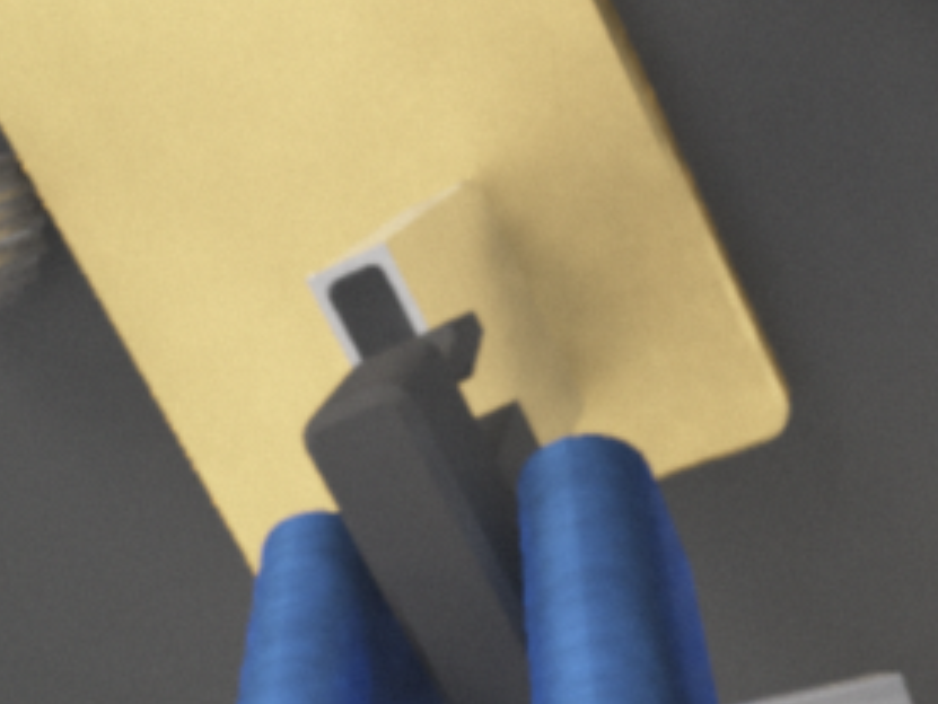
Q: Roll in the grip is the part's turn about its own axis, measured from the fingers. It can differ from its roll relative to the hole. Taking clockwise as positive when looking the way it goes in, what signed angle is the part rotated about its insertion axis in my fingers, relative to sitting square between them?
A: -8°
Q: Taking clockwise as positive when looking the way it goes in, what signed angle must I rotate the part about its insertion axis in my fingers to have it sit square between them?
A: 8°
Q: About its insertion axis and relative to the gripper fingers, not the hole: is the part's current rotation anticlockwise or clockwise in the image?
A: anticlockwise
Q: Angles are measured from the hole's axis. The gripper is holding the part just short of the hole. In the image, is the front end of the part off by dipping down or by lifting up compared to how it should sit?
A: down
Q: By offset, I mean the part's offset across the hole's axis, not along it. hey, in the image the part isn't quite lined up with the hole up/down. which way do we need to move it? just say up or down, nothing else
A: up
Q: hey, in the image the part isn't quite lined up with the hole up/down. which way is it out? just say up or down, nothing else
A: down
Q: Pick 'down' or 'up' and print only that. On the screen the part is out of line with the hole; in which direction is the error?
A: down
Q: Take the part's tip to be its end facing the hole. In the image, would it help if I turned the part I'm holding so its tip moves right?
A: Yes
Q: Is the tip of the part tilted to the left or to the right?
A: The tip is tilted to the left.
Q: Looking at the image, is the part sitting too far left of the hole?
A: No
